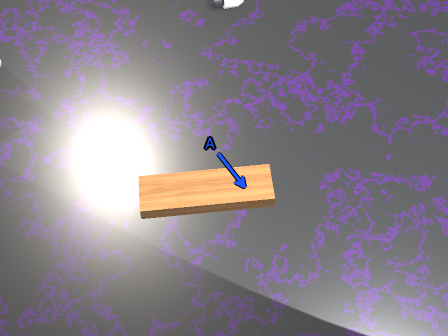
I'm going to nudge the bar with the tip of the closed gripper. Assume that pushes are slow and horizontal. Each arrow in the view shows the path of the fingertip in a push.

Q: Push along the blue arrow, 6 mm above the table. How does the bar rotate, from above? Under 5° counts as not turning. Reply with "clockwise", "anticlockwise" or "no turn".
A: clockwise
